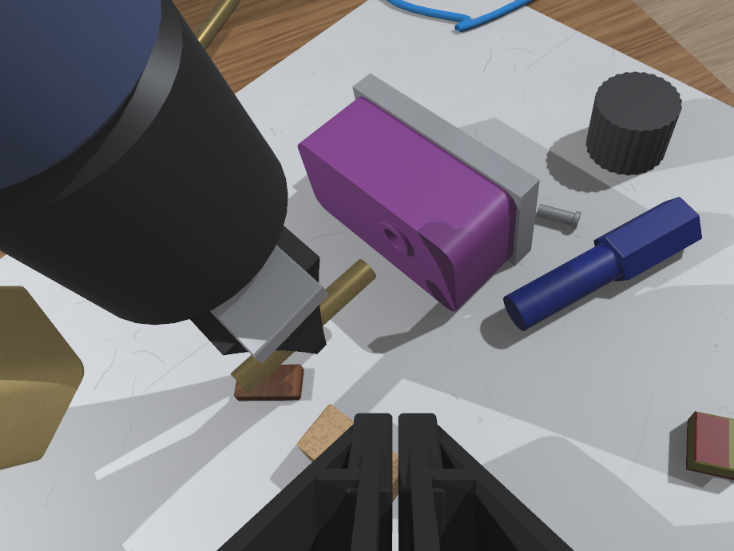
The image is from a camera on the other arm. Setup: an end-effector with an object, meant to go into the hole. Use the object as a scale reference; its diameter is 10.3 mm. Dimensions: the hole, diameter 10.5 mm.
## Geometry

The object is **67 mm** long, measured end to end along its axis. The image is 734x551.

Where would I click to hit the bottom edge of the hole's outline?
[401, 248]

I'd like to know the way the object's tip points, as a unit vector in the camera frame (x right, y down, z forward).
[0.71, -0.64, 0.31]

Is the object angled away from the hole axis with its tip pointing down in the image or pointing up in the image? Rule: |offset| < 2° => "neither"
neither

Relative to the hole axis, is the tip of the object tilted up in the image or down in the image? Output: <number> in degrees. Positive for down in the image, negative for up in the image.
0

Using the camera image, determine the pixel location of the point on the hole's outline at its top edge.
[385, 230]

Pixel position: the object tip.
[367, 268]

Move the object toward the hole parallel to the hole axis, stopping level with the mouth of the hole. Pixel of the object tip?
[397, 241]

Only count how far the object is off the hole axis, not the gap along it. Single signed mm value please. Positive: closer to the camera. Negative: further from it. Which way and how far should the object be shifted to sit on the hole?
-2.5

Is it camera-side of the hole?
Yes.

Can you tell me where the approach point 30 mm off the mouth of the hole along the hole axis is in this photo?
[341, 285]

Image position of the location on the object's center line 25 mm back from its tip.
[322, 309]

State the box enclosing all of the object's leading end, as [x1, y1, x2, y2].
[358, 258, 376, 278]

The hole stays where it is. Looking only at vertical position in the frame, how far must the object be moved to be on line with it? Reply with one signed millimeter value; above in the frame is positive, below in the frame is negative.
+1.9 mm

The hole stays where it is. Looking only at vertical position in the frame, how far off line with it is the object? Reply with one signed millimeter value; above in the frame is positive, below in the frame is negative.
-1.9 mm

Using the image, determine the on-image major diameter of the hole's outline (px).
25

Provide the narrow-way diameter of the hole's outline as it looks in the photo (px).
8

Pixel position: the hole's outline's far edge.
[390, 241]

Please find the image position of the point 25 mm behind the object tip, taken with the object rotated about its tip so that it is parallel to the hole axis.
[322, 309]

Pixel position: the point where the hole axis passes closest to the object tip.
[363, 266]

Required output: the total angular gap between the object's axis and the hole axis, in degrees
0
